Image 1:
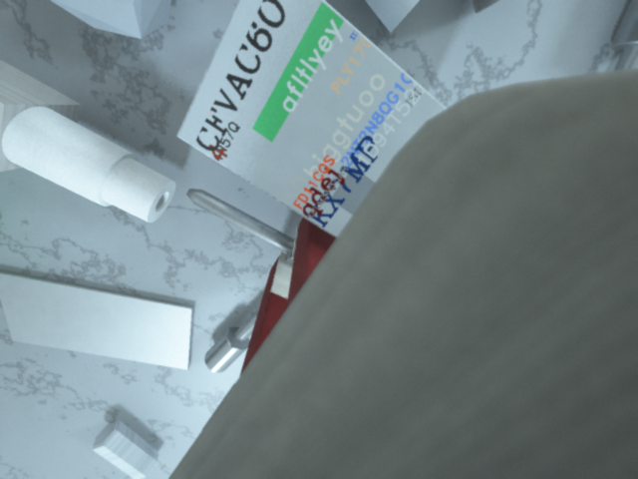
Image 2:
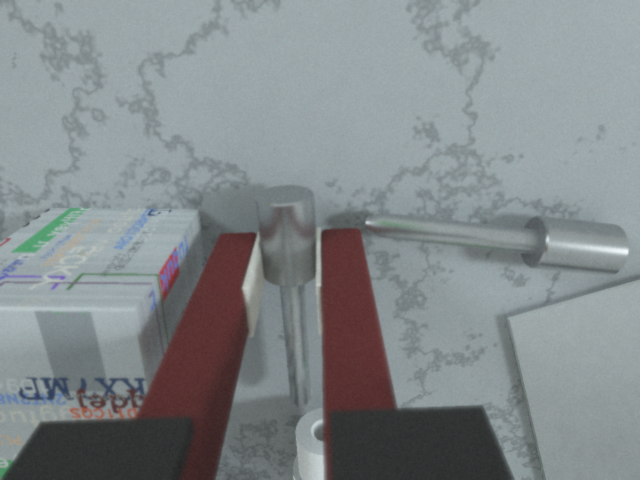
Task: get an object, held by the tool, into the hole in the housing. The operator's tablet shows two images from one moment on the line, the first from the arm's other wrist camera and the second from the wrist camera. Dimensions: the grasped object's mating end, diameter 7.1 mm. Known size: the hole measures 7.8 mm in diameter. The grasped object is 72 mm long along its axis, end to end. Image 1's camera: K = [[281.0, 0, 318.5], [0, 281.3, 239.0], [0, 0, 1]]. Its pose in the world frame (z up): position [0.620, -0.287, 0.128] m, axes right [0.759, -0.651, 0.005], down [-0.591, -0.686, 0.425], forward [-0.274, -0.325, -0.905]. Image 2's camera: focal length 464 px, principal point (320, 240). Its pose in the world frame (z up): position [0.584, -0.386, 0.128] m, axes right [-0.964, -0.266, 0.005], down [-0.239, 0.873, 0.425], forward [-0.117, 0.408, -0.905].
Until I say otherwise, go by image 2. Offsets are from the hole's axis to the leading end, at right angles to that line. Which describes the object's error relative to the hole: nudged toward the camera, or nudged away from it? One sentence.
It's nudged away from the camera.
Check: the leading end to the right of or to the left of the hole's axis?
left
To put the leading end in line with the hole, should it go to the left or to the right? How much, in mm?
right, 7 mm
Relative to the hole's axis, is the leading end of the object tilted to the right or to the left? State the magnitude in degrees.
0 degrees
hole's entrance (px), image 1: (162, 201)
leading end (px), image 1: (188, 191)
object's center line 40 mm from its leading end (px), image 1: (274, 237)
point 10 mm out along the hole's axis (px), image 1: (186, 214)
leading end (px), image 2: (301, 405)
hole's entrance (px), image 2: (325, 430)
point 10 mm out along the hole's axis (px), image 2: (324, 406)
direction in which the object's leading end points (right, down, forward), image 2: [0.04, 0.90, 0.42]
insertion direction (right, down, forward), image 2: [0.04, 0.90, 0.42]
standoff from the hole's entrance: 6 mm
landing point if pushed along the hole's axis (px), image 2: (303, 419)
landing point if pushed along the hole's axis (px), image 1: (173, 183)
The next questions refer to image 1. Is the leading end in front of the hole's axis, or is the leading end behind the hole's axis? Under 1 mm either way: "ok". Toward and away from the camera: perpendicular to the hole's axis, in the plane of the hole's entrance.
ok
